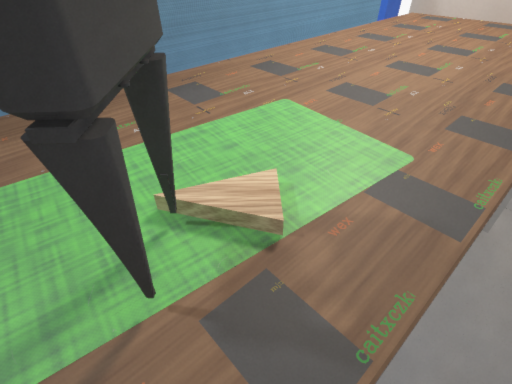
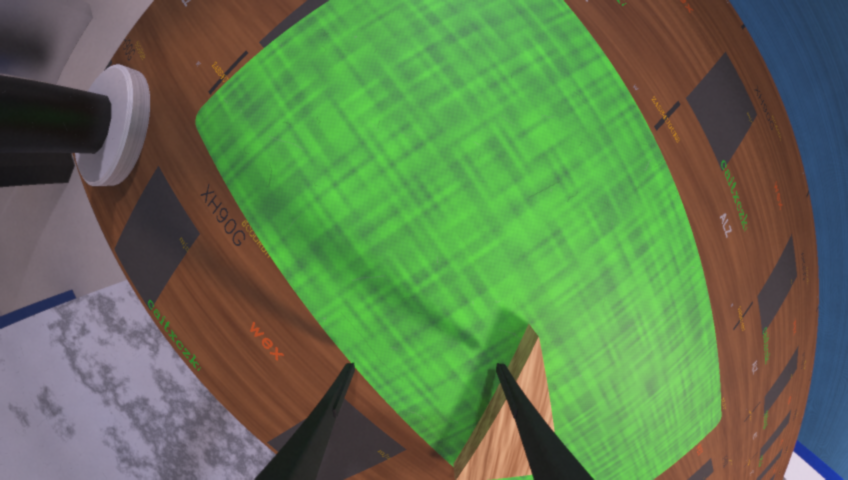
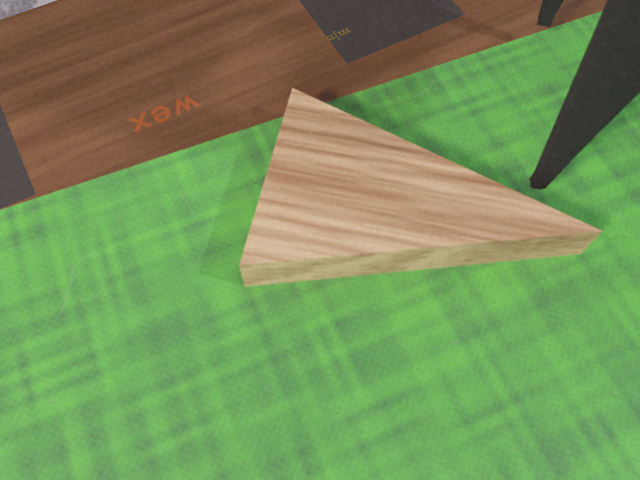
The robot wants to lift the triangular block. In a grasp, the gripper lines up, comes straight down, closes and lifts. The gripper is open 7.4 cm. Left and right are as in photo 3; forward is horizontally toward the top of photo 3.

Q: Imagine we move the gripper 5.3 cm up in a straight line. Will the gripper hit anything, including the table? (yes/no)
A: no
